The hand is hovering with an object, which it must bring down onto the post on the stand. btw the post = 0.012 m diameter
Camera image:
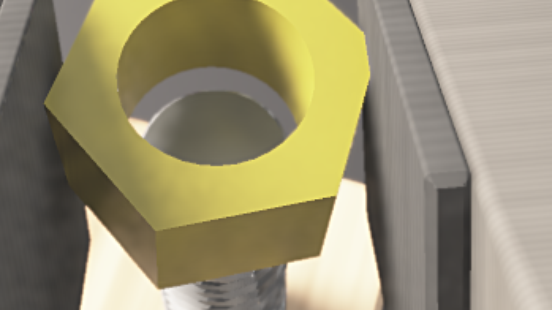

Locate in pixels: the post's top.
(213, 156)

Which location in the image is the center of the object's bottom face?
(212, 145)

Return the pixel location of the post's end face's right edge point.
(290, 149)

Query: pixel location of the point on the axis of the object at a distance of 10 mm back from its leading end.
(215, 75)

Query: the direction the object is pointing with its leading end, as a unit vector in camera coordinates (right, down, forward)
[-0.06, 0.64, 0.77]

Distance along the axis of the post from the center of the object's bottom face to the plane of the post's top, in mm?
2.0 mm

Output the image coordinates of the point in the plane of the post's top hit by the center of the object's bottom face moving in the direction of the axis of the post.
(213, 156)

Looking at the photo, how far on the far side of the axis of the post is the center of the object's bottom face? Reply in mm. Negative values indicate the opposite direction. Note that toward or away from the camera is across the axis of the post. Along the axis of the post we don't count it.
0.0

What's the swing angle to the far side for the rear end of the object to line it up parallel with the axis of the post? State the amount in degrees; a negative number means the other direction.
-1

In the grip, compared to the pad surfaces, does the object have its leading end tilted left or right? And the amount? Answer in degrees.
Left, 6°

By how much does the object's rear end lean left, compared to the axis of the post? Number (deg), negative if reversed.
-3

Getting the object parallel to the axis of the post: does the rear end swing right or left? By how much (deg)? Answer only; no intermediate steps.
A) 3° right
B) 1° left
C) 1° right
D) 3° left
D
